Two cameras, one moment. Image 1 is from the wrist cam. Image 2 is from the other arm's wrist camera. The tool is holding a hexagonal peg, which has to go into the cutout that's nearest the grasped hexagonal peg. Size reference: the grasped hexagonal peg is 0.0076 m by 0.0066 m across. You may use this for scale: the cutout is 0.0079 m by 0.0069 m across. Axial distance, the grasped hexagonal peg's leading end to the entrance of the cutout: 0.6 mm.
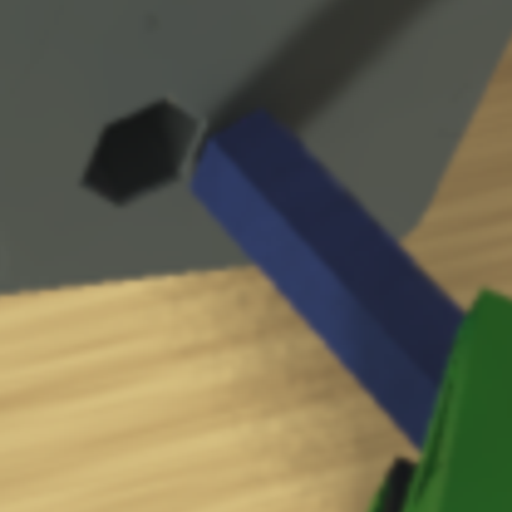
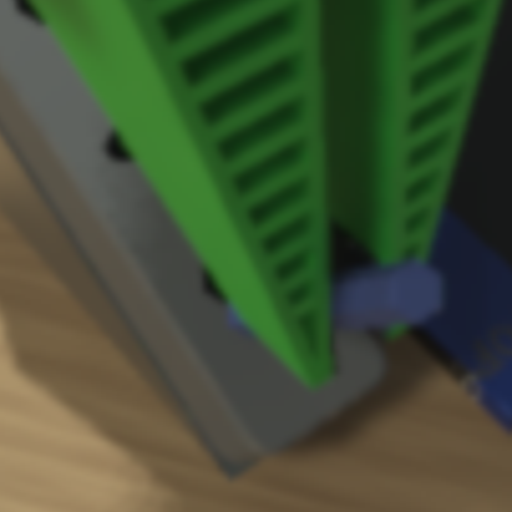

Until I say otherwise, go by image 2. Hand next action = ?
Tilt the hexagonal peg's rear end 5° to the left and 6° toward the top of the picture, pivoting on its leading end. Move the hexagonal peg 3.7 mm to the left and 5.4 mm toward the top of the picture. Then push it straight in.
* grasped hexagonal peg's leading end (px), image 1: (236, 154)
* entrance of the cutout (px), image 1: (145, 152)
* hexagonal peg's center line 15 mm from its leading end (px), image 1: (378, 309)
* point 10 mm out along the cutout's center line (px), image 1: (216, 261)
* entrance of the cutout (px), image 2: (225, 279)
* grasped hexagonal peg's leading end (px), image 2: (248, 313)
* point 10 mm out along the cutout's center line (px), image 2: (240, 267)
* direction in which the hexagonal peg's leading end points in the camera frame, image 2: [-0.43, 0.03, 0.90]
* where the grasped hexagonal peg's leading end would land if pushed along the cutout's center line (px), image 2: (247, 314)
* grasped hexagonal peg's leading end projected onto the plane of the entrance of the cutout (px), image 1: (232, 148)

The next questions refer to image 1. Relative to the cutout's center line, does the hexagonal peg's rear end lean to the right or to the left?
right

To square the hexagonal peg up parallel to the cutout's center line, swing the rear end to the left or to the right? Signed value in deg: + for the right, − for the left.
-6
